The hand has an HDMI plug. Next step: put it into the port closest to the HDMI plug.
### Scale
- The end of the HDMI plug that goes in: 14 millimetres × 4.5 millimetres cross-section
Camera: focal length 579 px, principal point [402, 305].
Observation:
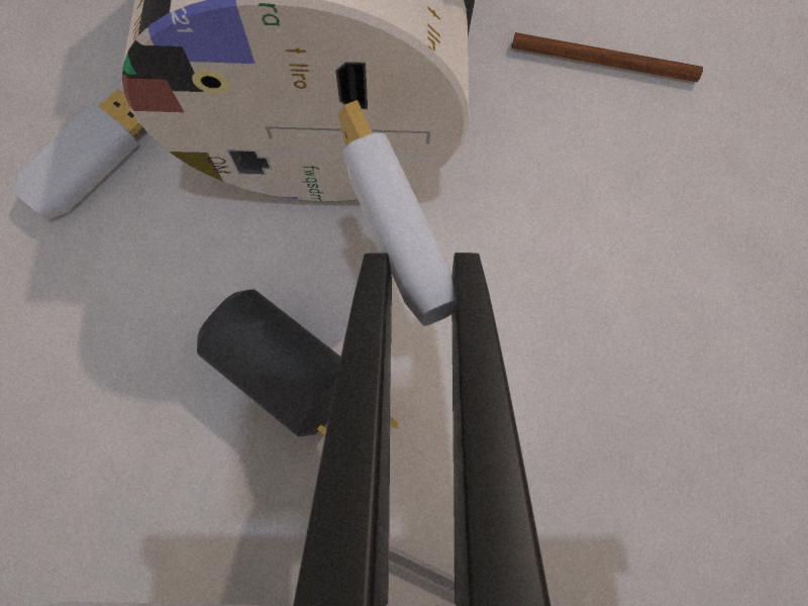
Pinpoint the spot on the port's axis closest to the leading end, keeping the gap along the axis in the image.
[350, 126]

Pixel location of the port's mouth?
[352, 86]

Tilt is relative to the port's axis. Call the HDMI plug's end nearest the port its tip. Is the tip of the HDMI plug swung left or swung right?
It's swung left.

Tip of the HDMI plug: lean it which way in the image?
Right

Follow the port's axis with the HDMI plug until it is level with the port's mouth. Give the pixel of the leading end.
[352, 83]

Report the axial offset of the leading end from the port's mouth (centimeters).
0.98 cm

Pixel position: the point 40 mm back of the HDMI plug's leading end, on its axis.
[428, 290]

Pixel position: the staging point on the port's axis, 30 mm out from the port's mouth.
[346, 213]

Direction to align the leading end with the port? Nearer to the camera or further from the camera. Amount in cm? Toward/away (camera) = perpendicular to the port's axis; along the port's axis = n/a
Further, 0.12 cm

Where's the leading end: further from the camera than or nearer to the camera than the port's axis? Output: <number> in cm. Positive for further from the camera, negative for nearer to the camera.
-0.12

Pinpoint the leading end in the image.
[350, 123]

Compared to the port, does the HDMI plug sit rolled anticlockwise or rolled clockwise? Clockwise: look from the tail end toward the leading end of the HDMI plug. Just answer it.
Anticlockwise

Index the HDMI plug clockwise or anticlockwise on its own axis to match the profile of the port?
Clockwise
